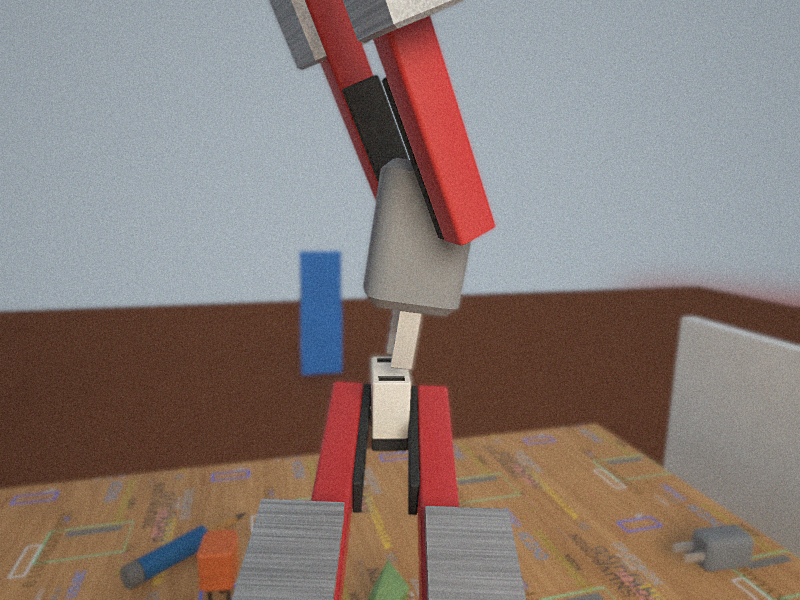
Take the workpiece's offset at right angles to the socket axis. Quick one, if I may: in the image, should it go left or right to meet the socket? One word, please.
left
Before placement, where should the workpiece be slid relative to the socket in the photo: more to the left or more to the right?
It should be slid more to the left.
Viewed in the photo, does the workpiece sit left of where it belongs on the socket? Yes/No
No
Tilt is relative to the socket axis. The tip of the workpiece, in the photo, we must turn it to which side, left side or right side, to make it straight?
right
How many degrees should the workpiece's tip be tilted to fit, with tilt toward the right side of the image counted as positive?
7°
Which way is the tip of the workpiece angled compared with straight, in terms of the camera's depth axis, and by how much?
Toward the camera, 8°
